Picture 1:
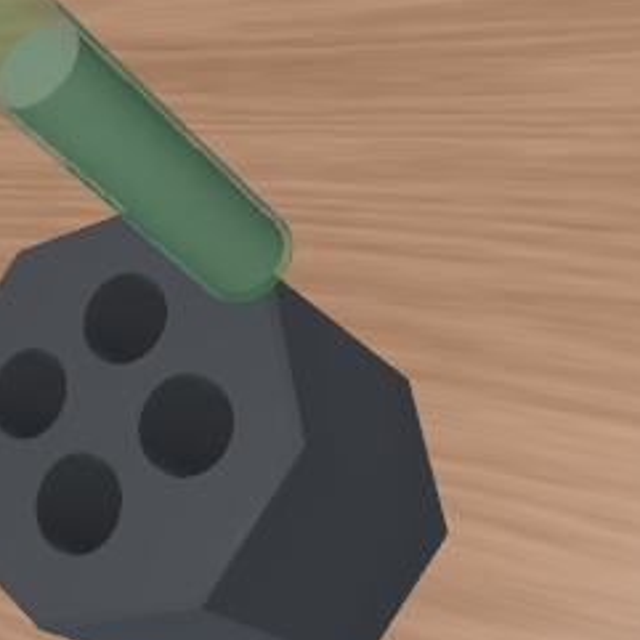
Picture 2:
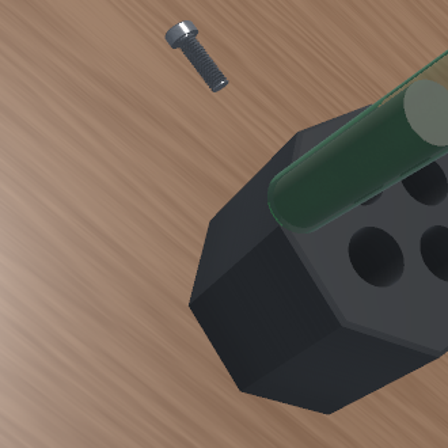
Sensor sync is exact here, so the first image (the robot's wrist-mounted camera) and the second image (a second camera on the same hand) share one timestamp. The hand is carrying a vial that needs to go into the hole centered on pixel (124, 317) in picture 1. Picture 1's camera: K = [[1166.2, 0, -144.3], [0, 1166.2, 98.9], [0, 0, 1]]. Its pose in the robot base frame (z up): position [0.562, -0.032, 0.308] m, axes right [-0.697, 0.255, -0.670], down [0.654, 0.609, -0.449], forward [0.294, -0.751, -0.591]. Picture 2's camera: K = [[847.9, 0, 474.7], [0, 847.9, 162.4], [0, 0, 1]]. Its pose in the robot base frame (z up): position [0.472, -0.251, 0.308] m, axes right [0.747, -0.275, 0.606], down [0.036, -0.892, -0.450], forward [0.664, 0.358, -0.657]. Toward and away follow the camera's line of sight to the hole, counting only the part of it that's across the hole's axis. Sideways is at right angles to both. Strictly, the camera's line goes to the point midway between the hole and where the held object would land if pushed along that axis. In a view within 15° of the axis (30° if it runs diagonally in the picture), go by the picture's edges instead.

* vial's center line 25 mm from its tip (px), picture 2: (341, 172)
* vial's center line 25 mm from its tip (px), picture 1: (176, 192)
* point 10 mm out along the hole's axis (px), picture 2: (394, 244)
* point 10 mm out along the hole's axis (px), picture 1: (98, 301)
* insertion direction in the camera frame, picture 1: [0.67, 0.45, 0.59]
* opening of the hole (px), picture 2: (376, 256)
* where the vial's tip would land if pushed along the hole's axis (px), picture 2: (280, 216)
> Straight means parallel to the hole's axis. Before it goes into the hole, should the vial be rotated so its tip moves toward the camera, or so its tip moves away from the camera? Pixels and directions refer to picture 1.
It should be rotated so its tip moves away from the camera.
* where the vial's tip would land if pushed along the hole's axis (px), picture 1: (272, 277)
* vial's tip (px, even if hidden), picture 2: (297, 201)
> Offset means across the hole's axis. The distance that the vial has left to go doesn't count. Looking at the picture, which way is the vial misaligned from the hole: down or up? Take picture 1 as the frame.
Up
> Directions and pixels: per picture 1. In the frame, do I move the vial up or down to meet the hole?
down
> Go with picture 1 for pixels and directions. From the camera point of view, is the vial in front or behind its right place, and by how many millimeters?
In front, 23.0 mm
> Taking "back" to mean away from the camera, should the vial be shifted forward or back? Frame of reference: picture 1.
back
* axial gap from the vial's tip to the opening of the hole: 10.3 mm
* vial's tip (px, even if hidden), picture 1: (247, 257)
